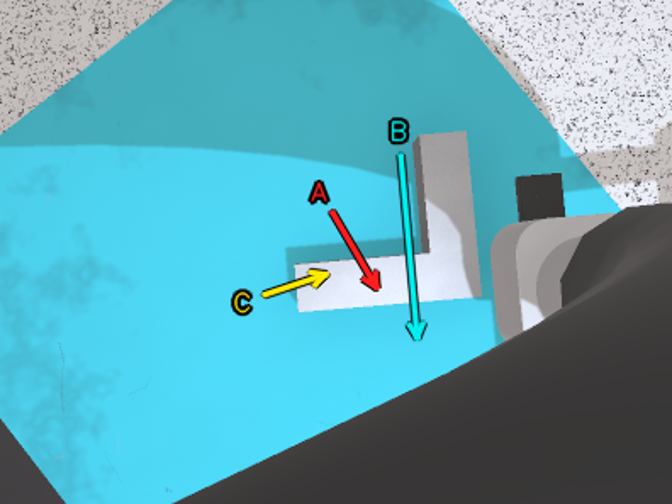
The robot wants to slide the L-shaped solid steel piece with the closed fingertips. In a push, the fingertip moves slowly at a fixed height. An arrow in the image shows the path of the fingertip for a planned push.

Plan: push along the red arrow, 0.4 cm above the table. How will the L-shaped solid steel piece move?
It slides, and turns counterclockwise by about 30° (seen from above).
